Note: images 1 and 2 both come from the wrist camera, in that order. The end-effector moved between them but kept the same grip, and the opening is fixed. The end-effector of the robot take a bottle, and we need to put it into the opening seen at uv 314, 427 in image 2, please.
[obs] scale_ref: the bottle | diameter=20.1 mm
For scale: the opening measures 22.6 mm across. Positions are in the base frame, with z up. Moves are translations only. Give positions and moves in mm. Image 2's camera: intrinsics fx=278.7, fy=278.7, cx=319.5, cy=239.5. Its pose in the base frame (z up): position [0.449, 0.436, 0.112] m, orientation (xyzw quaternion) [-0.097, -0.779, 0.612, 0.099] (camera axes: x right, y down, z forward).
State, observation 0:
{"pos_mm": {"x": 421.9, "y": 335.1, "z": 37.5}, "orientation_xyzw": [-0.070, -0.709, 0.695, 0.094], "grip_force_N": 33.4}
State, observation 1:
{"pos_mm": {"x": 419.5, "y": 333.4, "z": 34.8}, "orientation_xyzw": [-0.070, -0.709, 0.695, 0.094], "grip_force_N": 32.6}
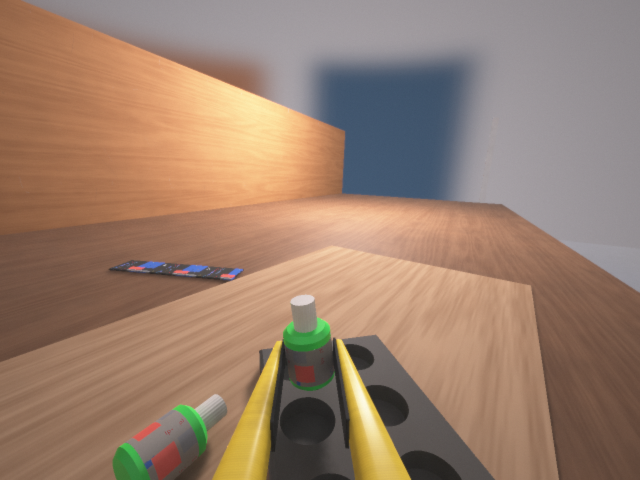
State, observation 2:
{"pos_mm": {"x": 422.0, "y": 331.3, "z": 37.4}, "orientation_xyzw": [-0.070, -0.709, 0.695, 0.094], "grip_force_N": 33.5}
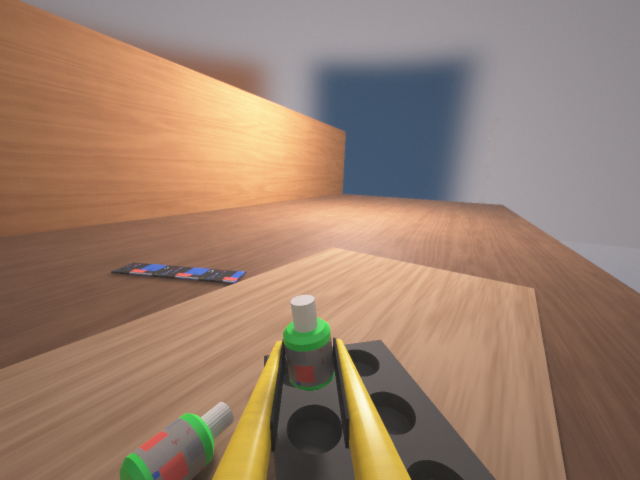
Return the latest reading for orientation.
[-0.070, -0.709, 0.695, 0.094]

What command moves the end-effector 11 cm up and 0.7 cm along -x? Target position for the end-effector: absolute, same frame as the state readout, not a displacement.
{"x": 415.0, "y": 331.3, "z": 147.4}

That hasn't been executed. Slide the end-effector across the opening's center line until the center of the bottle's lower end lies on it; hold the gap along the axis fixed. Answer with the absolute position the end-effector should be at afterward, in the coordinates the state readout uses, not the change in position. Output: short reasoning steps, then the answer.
Now at {"x": 422.0, "y": 331.3, "z": 37.4}
Move by {"x": 2.2, "y": 13.3, "z": 0.0}
x: 422.0 + 2.2 = 424.2
y: 331.3 + 13.3 = 344.6
z: 37.4 + 0.0 = 37.4
So: {"x": 424.2, "y": 344.6, "z": 37.4}
